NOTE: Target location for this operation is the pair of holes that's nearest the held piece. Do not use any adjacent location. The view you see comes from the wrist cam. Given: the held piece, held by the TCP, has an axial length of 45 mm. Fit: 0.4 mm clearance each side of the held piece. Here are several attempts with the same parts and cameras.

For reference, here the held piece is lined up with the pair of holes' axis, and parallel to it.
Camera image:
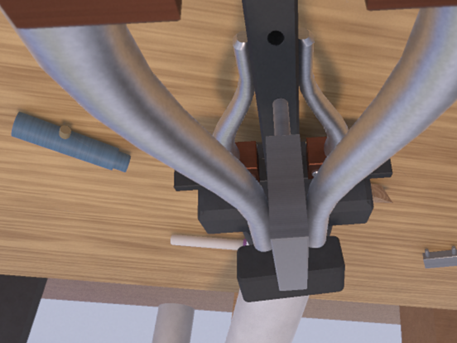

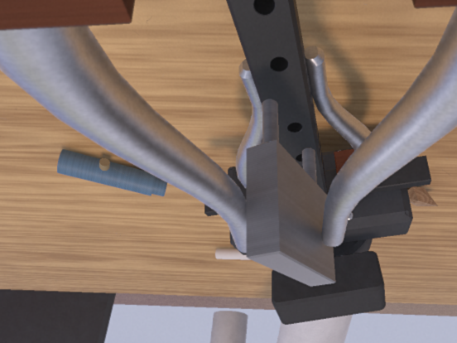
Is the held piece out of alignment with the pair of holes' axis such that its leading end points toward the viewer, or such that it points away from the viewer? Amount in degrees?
6 deg toward
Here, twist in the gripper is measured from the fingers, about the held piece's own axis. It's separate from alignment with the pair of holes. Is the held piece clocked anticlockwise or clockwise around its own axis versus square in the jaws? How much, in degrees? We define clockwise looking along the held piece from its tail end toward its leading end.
24 deg anticlockwise
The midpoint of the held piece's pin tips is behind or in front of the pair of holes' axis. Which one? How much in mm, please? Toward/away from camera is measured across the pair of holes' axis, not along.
0.2 mm in front
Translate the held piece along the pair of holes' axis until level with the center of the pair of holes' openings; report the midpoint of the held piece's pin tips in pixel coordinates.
(288, 98)
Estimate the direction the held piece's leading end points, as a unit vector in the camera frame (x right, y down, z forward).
[-0.05, -0.95, 0.31]

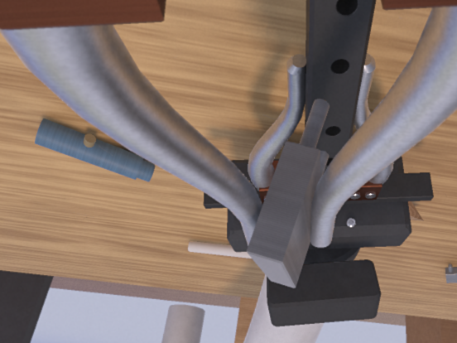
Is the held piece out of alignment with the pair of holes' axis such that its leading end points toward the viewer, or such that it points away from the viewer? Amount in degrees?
7 deg toward
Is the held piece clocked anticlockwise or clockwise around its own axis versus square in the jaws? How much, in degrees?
5 deg anticlockwise
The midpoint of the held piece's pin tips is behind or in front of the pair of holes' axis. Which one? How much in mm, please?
2.1 mm in front
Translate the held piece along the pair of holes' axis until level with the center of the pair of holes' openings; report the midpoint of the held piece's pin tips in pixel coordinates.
(320, 99)
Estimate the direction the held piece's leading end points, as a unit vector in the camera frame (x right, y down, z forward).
[0.30, -0.93, 0.23]

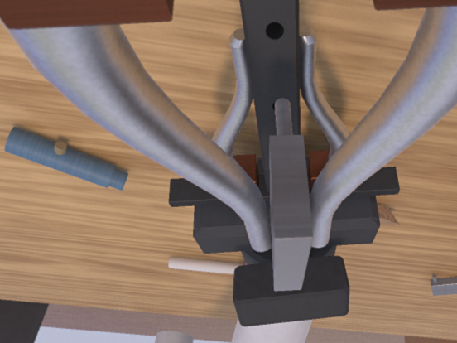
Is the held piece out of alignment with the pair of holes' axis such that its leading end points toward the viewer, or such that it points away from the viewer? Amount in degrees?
4 deg toward
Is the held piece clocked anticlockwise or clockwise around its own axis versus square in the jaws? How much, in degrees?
4 deg clockwise
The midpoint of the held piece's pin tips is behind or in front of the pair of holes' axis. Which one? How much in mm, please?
8.7 mm behind
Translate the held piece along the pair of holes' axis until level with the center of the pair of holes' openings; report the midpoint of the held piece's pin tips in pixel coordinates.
(279, 94)
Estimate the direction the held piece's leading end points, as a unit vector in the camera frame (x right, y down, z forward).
[-0.07, -0.91, 0.41]
